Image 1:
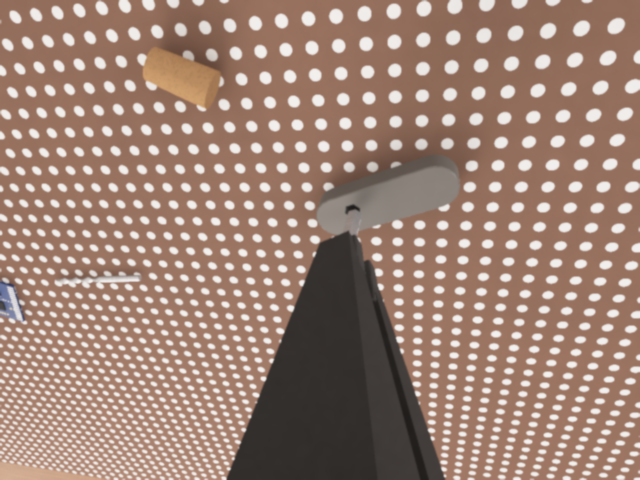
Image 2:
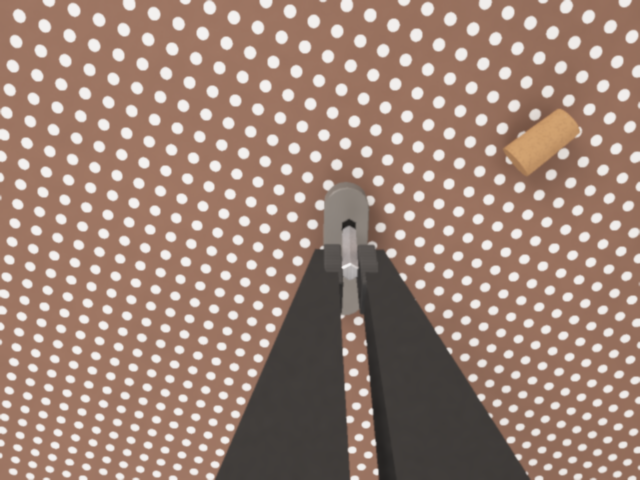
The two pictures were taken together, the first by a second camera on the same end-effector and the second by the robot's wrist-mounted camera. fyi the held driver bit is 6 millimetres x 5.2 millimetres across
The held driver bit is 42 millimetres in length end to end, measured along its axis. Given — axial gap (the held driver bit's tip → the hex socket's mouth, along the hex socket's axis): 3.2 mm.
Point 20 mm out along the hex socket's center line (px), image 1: (345, 241)
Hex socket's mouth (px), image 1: (352, 211)
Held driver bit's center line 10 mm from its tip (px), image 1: (350, 231)
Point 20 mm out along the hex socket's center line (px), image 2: (351, 245)
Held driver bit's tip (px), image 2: (349, 232)
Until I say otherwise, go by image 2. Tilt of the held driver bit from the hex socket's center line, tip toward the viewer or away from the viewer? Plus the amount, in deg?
3° away
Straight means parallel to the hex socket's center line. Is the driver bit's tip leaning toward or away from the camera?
It's leaning away from the camera.
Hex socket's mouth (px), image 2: (348, 226)
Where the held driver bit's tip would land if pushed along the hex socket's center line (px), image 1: (355, 210)
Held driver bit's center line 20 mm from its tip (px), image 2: (349, 249)
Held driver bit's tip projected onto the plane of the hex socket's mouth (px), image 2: (348, 229)
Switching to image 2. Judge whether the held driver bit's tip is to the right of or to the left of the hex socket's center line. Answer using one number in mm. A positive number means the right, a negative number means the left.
0
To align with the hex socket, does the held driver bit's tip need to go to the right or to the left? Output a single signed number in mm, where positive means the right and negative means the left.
0
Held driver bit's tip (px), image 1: (354, 214)
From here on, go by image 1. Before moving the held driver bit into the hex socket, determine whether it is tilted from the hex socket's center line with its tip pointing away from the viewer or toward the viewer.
Toward
